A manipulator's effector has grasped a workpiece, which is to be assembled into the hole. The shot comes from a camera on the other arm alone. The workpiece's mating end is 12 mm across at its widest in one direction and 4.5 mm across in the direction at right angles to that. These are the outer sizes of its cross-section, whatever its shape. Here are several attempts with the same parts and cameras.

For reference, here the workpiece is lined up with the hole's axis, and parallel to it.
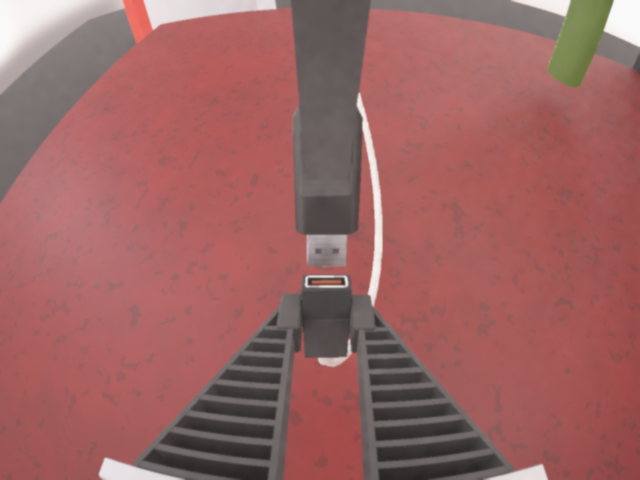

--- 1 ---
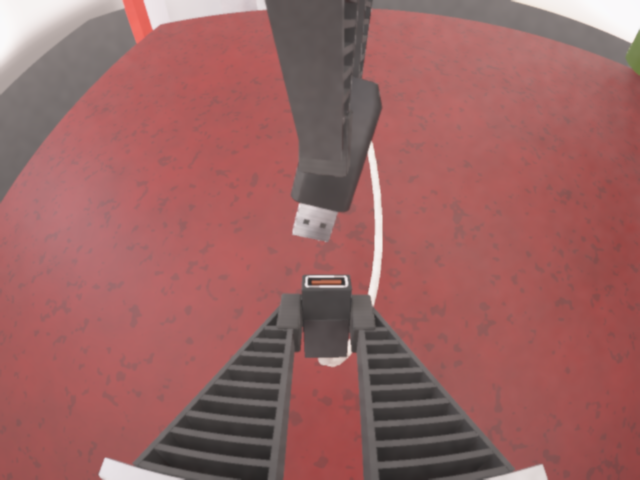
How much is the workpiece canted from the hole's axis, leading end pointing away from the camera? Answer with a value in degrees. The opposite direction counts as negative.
3
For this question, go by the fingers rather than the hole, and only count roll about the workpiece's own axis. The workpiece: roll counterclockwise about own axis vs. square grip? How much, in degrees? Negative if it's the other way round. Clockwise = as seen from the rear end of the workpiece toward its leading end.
10
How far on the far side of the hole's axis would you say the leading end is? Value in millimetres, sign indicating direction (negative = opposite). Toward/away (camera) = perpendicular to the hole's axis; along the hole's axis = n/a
7
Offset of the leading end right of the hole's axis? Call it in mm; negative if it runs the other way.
-5
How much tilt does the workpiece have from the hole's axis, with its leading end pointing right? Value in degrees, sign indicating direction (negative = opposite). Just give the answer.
-14
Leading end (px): (310, 235)
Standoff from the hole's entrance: 14 mm

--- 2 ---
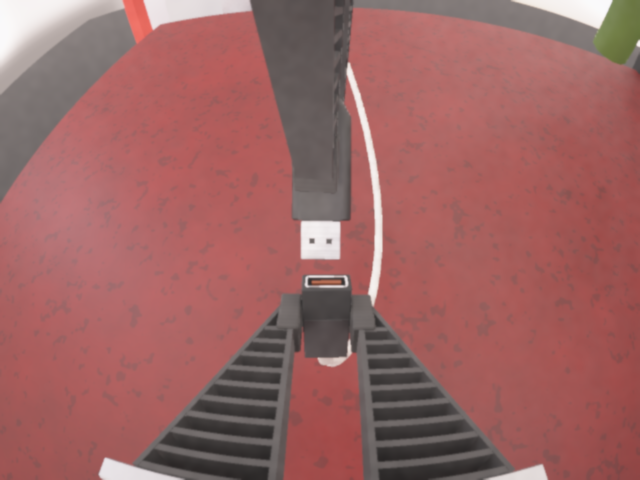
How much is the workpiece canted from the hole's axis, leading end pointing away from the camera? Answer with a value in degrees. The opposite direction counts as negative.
-25
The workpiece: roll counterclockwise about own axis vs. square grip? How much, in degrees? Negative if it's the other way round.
5
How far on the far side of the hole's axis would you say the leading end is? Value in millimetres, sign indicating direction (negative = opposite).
1
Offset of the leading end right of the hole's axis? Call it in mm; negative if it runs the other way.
-2
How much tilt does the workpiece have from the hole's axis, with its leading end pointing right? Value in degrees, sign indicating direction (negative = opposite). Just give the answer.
0
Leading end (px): (320, 258)
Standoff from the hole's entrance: 8 mm
